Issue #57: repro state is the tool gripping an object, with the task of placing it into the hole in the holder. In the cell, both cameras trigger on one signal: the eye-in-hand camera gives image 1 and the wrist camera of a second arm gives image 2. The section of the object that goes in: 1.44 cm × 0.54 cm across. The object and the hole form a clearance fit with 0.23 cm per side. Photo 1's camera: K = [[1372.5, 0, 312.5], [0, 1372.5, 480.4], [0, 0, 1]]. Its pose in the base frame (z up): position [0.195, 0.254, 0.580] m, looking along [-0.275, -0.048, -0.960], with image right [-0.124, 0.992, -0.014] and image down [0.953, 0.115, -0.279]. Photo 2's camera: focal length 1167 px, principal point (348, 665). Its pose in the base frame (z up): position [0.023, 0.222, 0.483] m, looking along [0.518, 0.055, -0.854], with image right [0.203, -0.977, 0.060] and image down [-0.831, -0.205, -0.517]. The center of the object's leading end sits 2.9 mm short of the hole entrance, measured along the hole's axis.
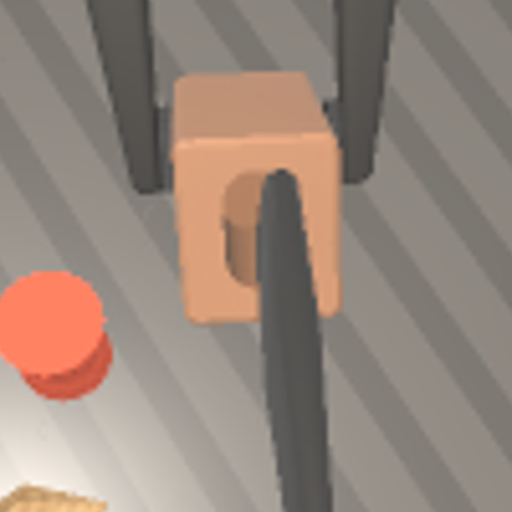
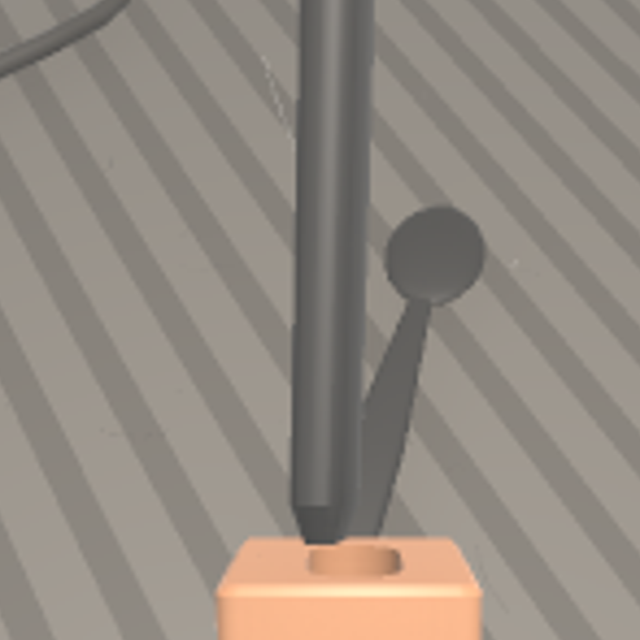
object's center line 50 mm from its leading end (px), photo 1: (290, 344)
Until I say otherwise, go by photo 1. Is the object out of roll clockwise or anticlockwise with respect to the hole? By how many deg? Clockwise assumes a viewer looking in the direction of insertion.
clockwise, 10°
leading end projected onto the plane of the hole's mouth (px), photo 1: (274, 200)
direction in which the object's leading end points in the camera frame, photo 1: [-0.06, -0.52, 0.85]
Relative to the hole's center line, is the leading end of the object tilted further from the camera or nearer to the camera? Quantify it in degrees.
nearer, 4°
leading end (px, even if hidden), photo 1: (275, 205)
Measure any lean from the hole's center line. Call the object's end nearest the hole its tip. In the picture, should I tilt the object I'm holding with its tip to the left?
Yes
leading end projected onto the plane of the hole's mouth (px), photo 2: (325, 568)
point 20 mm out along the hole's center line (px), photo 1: (263, 269)
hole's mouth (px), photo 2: (354, 560)
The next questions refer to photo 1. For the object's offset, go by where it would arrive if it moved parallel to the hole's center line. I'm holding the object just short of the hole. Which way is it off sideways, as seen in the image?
Right.
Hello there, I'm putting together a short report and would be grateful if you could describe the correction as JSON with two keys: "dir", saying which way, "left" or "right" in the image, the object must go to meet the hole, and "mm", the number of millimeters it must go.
{"dir": "left", "mm": 3.8}
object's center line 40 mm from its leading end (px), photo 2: (335, 127)
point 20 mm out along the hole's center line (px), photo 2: (354, 369)
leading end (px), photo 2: (325, 541)
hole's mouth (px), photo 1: (256, 230)
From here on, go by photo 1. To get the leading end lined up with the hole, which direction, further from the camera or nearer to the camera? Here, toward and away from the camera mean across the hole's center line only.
further
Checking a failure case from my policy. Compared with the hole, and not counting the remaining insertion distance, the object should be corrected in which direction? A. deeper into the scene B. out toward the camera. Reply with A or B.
A
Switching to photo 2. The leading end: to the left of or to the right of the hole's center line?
left
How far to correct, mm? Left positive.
-3.1 mm
